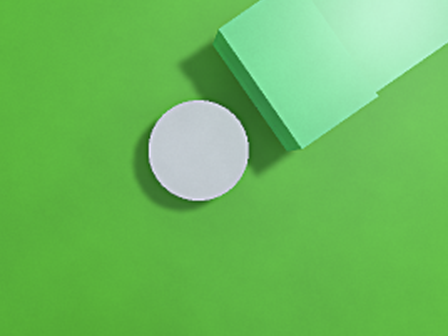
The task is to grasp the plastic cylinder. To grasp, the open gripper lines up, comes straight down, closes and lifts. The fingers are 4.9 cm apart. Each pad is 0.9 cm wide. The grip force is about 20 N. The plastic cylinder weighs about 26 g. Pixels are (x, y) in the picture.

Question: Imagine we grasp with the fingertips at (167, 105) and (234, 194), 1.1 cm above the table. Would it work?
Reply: Yes.
